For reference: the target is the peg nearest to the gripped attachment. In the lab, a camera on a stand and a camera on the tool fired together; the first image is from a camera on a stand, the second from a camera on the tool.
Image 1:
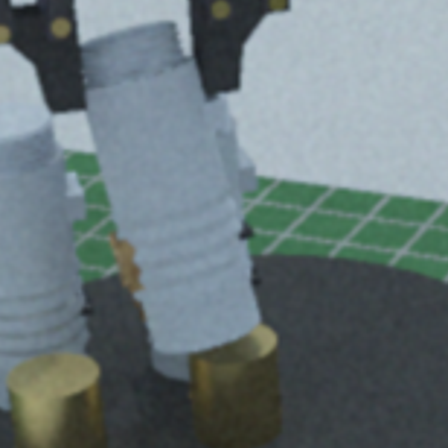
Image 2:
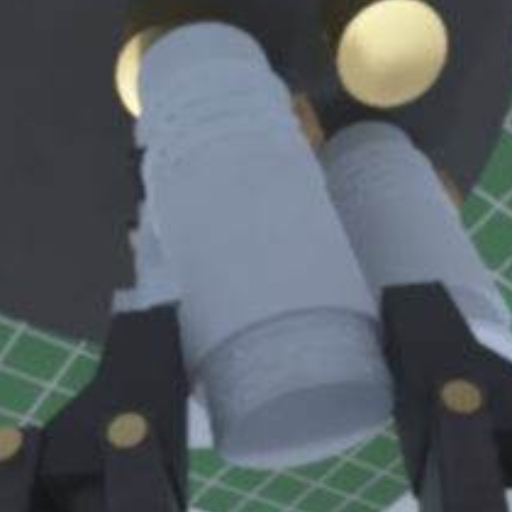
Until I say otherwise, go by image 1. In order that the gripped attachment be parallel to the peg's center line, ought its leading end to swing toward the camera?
No
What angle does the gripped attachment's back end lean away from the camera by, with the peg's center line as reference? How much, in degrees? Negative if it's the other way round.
12
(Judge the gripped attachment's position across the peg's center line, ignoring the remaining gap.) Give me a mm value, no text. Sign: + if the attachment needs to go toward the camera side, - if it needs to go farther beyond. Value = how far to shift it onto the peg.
-1.4
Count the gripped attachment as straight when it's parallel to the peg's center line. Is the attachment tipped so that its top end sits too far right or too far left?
left
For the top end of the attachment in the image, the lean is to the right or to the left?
left
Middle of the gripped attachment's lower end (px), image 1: (207, 333)
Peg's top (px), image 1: (231, 342)
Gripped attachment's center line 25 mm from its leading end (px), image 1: (183, 245)
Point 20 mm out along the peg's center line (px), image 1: (225, 275)
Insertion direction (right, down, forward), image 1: [0.04, 0.89, 0.46]
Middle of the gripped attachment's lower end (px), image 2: (202, 83)
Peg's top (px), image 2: (173, 79)
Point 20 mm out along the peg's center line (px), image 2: (172, 119)
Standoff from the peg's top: 4.0 mm
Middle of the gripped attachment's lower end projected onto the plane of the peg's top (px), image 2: (202, 76)
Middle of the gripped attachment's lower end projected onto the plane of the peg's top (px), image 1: (208, 346)
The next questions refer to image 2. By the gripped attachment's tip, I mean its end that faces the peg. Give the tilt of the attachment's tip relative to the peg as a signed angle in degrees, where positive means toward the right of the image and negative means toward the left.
-9°
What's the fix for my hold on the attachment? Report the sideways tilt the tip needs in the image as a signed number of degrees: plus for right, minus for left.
9°
